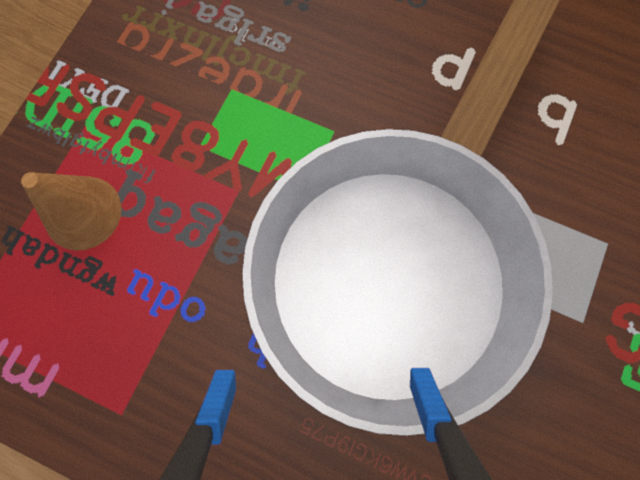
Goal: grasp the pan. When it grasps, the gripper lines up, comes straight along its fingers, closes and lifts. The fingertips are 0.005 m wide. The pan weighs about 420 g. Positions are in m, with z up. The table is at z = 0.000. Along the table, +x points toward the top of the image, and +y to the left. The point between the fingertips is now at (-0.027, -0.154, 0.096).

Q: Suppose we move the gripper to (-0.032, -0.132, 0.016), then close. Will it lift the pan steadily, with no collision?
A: No.

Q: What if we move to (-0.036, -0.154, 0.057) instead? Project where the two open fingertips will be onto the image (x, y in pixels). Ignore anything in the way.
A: (252, 400) and (392, 398)

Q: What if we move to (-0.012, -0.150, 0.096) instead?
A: (226, 331) and (396, 329)
